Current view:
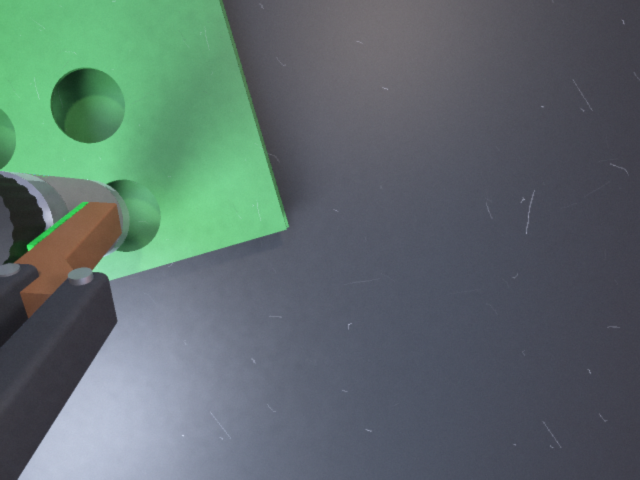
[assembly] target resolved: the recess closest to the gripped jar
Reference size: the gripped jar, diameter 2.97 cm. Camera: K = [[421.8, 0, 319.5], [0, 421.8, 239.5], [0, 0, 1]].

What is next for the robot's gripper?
It's lined up and straight, so guide it straight in.
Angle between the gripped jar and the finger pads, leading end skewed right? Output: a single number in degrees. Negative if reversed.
0
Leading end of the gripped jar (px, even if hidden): [92, 219]
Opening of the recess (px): [124, 215]
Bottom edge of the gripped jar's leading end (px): [97, 252]
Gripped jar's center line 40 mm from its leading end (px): [19, 224]
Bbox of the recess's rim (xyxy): [88, 179, 160, 251]
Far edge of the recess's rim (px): [88, 218]
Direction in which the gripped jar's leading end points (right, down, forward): [-0.01, -0.09, 1.00]
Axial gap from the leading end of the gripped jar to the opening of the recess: 25.5 mm
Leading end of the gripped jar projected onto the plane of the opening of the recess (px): [123, 216]
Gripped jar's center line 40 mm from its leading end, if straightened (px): [20, 225]
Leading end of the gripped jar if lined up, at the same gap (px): [94, 218]
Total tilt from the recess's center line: 0 degrees
